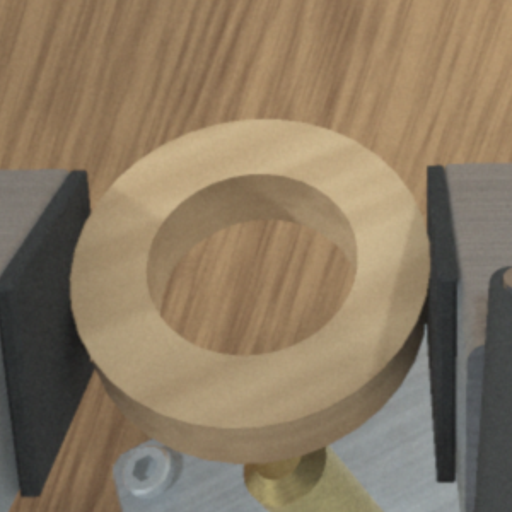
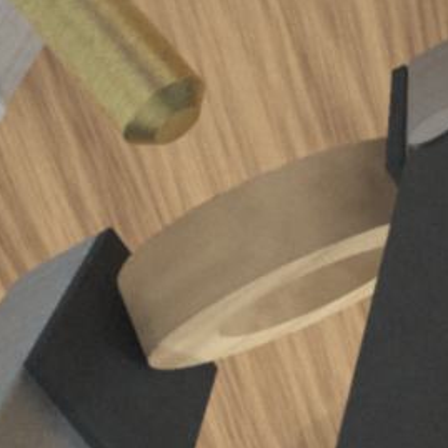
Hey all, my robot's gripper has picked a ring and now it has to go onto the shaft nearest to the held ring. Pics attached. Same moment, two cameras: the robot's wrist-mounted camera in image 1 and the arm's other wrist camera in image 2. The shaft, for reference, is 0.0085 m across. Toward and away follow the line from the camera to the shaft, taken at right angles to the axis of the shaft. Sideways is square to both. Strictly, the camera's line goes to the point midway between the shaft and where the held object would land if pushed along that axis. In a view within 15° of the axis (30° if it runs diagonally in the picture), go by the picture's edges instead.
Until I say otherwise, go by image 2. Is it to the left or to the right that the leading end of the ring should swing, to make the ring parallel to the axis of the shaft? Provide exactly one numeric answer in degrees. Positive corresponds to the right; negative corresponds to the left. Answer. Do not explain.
-16
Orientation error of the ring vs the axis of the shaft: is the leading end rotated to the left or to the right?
Right
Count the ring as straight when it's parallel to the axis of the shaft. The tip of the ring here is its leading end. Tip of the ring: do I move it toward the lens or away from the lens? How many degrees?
Away from the lens, 3°
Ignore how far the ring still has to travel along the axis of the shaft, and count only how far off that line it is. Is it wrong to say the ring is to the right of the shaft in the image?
No
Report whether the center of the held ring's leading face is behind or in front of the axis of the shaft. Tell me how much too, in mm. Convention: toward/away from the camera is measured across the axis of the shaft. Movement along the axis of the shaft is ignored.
Behind, 11.4 mm
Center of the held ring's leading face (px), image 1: (261, 303)
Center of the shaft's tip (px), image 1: (277, 455)
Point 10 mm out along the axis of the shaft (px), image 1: (238, 412)
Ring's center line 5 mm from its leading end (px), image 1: (256, 277)
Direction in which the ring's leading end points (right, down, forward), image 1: [-0.05, 0.60, 0.79]
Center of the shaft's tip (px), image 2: (177, 126)
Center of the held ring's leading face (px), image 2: (281, 216)
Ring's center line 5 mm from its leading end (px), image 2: (301, 262)
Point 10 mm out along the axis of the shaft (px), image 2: (246, 207)
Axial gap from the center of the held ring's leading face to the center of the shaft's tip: 9.0 mm
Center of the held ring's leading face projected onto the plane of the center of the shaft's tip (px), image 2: (224, 149)
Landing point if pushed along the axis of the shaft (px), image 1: (293, 345)
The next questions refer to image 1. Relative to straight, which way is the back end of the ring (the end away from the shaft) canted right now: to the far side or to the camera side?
Camera side
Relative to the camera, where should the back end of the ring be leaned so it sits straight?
Away from the camera
